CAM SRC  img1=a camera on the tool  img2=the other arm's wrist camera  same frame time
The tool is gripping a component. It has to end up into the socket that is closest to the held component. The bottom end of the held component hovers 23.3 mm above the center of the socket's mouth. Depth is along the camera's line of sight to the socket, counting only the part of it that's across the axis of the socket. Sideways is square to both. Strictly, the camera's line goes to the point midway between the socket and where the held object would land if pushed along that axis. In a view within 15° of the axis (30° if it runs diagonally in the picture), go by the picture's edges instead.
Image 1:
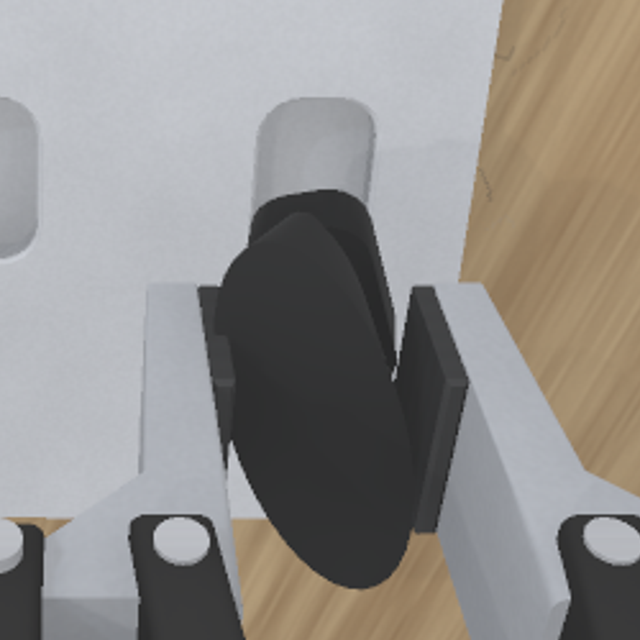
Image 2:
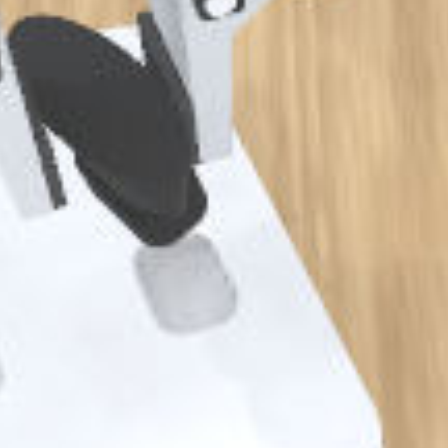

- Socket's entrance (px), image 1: (314, 184)
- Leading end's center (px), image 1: (323, 270)
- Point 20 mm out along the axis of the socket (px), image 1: (342, 261)
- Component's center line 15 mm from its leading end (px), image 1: (319, 347)
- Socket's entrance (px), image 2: (184, 279)
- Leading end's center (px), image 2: (150, 196)
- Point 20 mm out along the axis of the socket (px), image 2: (170, 207)
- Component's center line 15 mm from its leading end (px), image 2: (122, 145)
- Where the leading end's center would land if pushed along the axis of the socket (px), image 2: (169, 281)
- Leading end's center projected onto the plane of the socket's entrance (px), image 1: (293, 179)
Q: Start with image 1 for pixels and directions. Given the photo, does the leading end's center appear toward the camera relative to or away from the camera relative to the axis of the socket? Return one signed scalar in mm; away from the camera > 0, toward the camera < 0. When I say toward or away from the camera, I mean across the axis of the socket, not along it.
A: -2
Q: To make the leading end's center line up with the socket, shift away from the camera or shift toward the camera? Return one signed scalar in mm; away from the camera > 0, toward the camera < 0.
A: 2
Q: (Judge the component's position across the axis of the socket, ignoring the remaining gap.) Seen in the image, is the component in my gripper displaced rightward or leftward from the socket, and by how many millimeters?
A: Leftward, 2 mm
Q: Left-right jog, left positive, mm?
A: -2 mm
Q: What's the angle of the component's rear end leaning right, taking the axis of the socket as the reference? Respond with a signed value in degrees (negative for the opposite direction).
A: -12
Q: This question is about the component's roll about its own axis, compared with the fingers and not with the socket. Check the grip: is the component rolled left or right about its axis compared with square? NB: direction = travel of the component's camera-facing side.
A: Left
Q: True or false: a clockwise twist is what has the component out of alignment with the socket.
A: False
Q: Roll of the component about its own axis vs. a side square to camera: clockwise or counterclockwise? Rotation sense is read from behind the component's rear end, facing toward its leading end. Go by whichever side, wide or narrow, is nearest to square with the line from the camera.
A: Counterclockwise
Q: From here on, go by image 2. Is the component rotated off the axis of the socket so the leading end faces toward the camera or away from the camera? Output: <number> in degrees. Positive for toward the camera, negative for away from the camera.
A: -6
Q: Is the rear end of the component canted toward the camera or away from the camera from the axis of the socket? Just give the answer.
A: Toward
